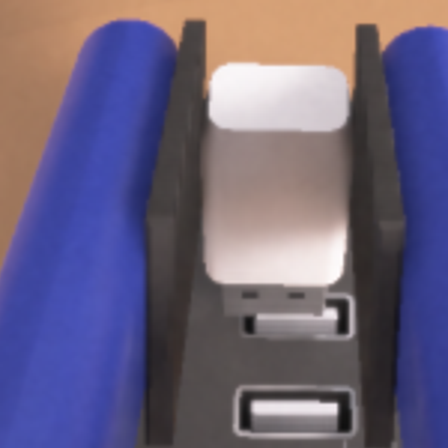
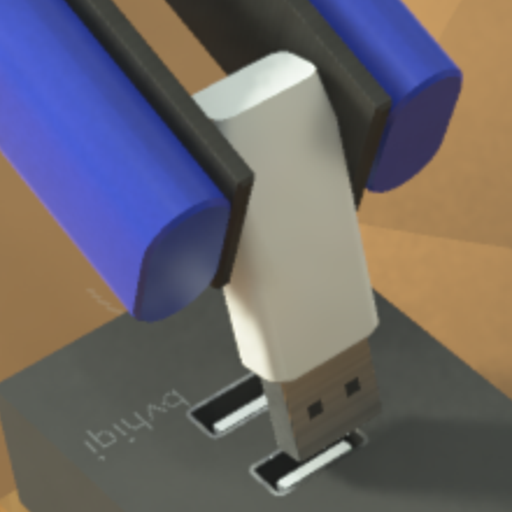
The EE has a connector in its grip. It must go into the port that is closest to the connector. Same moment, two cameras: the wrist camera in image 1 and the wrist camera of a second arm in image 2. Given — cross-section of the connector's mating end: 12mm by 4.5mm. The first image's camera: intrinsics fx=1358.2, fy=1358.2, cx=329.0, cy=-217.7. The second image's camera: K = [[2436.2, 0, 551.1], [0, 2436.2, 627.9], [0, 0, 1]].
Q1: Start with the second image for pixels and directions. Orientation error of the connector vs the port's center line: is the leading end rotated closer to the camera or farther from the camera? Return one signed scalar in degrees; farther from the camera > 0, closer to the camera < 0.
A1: -9
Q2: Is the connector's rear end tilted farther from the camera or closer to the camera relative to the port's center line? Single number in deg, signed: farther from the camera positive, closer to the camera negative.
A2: 9
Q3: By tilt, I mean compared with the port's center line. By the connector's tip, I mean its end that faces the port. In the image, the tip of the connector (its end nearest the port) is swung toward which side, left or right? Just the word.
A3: right
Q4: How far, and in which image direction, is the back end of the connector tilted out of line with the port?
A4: 6° to the left
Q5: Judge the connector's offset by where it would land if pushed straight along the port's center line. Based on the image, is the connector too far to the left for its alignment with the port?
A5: No
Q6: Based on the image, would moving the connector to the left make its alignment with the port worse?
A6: No
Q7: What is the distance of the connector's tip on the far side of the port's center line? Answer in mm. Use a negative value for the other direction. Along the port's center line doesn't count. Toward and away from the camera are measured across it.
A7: 1.0
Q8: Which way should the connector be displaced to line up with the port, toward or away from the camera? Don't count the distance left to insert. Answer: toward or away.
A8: toward
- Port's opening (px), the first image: (296, 315)
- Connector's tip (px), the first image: (273, 297)
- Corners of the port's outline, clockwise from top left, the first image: (244, 296), (349, 297), (349, 335), (242, 334)
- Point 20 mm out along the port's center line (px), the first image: (301, 207)
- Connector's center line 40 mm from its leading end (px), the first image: (278, 120)
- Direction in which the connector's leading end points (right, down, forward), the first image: [-0.04, 0.70, 0.71]
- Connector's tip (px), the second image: (331, 430)
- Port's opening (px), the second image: (309, 455)
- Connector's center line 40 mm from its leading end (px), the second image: (259, 122)
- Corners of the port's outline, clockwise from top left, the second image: (251, 469), (338, 417), (366, 440), (279, 494)
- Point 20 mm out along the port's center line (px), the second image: (296, 326)
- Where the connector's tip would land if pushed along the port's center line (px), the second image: (332, 446)
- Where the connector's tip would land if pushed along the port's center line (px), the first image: (272, 310)
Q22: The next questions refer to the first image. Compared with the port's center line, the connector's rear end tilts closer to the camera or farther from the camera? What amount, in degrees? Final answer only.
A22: Closer, 11 deg
